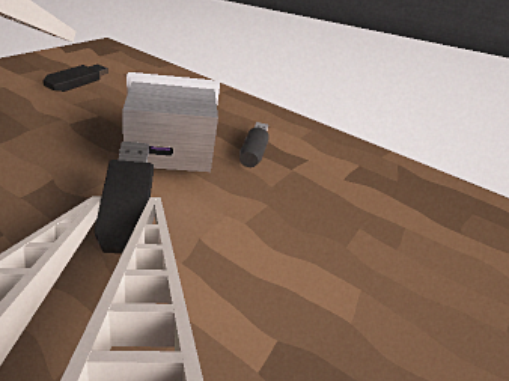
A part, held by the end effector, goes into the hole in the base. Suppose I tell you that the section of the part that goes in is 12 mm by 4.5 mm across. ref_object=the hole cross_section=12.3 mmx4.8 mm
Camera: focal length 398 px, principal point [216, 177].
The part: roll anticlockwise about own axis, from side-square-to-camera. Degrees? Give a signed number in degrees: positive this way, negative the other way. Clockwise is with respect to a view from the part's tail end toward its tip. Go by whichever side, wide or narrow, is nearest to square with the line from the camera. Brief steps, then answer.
Across its tip, its midline runs from [122, 144] to [149, 146]
Square to the camera, that would run from [122, 142] to [148, 147]
So it's rolled about 8° anticlockwise
So: +8
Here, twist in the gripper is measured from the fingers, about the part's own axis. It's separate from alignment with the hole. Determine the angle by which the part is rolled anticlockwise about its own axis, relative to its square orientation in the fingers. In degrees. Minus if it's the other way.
-7
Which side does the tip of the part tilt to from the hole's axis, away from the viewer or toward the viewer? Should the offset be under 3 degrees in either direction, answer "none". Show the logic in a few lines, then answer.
Tip at [135, 145]
50 mm back along its center line: [118, 245]
If it were straight, that would be at [119, 218]
The difference has a component of 31.8 px away from the viewer
At about 2.02 px/mm, that's 31.8 / 2.02 = 15.7 mm
Its tail end leans asin(15.7 / 50) = 18° that way, so its tip points toward the viewer
So: Toward
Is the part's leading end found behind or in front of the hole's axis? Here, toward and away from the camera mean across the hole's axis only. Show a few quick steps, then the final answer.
Tip at [135, 145], hole at [160, 151]
Gap along the axis ≈ 15.6 mm
Pushed straight in, it lands at [139, 128]
Its miss has a component of 18.0 px toward the viewer
Scale that way ≈ 1.76 px/mm
Offset = 18.0 / 1.76 = 10.2 mm
So: In front
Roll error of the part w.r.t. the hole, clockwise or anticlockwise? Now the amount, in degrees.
0 degrees
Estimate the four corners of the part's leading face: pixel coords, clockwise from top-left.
[121, 140], [149, 143], [149, 149], [122, 147]
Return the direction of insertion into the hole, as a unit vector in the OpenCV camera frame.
[-0.05, -0.58, 0.82]
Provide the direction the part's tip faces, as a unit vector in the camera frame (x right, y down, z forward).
[0.01, -0.80, 0.60]
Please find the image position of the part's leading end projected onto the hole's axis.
[158, 168]
